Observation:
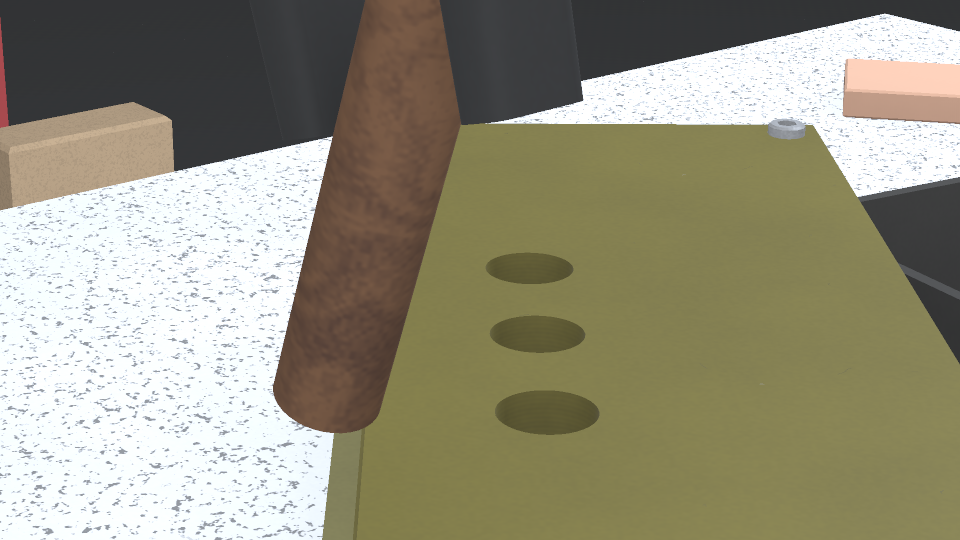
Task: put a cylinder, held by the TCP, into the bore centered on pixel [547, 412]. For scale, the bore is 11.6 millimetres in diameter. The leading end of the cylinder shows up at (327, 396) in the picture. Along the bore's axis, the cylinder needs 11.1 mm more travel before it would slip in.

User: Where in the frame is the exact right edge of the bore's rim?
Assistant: (599, 412)

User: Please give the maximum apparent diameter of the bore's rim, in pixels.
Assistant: 104

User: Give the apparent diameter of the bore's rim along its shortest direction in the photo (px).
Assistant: 44

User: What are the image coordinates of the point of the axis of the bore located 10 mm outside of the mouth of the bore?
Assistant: (549, 328)

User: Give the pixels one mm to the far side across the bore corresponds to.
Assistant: 3.9

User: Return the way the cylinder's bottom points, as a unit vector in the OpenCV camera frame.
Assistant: [-0.24, 0.79, 0.57]

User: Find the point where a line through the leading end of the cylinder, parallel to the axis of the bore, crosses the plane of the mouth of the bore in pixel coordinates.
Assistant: (329, 496)

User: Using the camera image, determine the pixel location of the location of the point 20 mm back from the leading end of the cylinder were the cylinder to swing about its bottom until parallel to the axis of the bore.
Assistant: (323, 205)

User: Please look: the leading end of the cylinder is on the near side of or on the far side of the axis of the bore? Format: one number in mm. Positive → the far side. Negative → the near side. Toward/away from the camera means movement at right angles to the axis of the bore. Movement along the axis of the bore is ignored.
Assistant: -20.1

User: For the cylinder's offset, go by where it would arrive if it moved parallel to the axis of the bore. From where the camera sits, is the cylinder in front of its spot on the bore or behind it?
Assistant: in front

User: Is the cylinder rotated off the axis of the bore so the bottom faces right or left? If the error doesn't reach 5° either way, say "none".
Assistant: left

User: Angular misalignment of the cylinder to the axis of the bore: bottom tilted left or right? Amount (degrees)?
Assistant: 13° left

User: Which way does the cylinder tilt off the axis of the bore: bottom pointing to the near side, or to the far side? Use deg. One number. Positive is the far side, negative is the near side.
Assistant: +15

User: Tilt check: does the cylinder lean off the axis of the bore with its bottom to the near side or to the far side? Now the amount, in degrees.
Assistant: 15° to the far side

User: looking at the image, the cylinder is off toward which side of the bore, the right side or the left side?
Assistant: the left side

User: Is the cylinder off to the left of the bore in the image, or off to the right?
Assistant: It's off to the left.
